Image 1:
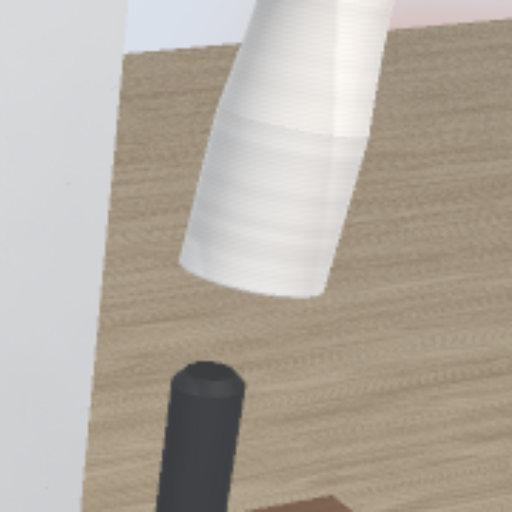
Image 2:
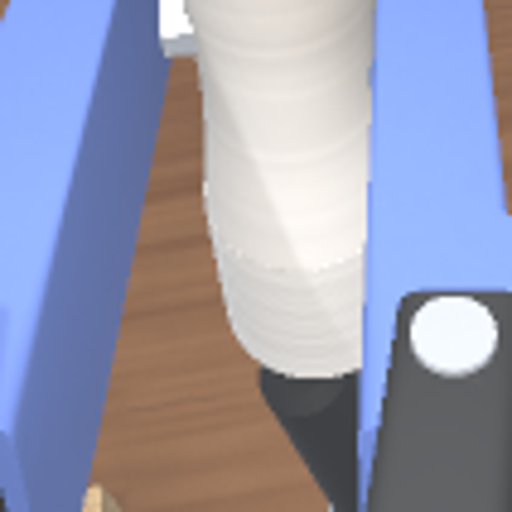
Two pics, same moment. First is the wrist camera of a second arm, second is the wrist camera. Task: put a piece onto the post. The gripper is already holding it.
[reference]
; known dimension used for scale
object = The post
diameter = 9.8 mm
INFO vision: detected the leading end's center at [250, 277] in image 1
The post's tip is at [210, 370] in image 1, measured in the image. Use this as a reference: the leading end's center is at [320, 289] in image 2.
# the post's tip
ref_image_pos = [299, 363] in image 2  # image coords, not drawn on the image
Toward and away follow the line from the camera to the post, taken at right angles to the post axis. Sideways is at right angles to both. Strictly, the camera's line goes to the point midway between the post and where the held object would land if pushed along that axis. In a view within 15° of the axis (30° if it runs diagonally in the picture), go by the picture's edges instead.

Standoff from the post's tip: 11 mm
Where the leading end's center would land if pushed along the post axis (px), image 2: [346, 340]

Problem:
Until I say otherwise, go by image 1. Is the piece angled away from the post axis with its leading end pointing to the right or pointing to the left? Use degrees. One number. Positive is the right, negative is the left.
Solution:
-7

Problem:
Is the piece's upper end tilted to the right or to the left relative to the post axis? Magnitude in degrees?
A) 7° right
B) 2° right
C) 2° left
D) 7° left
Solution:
A
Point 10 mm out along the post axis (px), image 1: [220, 296]

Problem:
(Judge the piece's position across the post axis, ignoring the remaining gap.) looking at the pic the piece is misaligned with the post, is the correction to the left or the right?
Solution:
to the left

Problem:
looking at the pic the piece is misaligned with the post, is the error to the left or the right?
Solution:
to the right
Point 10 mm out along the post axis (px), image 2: [274, 320]

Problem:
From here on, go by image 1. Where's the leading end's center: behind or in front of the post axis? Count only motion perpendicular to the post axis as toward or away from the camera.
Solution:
Behind

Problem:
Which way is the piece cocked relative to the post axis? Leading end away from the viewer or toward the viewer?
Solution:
Toward

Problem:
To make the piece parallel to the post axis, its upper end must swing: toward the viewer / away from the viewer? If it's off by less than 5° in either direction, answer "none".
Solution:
Toward
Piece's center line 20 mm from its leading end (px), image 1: [294, 115]
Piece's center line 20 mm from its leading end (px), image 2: [305, 175]
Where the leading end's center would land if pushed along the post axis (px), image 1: [237, 361]
